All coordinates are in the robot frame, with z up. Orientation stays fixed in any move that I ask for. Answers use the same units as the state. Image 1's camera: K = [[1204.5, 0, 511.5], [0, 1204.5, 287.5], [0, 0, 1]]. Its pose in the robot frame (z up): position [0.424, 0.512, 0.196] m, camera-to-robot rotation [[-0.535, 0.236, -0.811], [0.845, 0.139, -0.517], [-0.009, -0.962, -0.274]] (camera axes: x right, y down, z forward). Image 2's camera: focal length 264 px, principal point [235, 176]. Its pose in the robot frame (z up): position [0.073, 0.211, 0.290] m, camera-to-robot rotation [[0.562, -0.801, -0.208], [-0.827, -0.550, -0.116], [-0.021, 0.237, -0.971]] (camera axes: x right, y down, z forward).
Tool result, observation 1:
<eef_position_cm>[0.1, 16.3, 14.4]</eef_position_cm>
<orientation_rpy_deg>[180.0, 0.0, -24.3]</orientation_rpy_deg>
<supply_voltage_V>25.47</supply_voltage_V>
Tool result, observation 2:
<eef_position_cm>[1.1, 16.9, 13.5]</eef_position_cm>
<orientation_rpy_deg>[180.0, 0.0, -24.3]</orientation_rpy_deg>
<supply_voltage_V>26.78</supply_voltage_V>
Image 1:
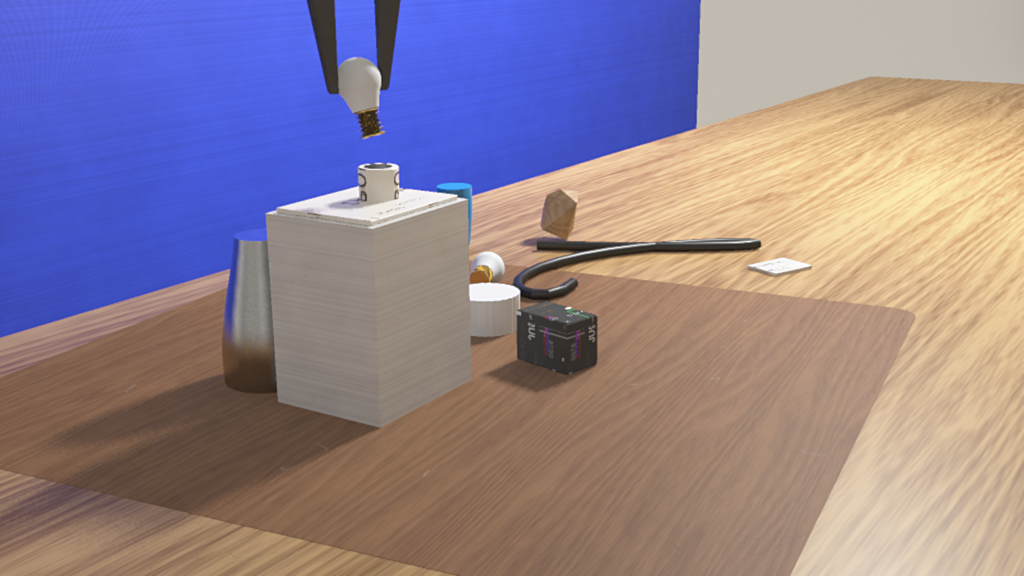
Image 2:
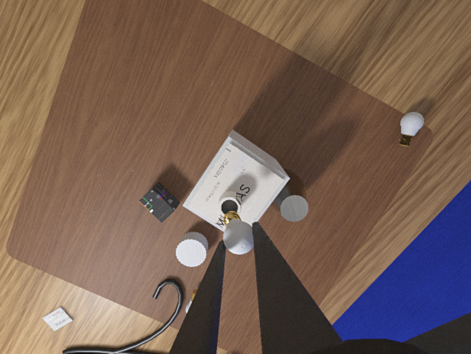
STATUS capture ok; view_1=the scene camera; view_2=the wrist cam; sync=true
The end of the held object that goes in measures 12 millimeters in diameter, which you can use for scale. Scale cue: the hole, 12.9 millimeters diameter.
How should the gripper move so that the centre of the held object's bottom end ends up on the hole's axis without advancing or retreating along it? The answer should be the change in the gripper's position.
[0.1, 0.3, 0.0]

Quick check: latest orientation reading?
[180.0, 0.0, -24.3]

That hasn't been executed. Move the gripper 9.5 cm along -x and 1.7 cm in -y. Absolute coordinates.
[-8.4, 15.2, 13.5]
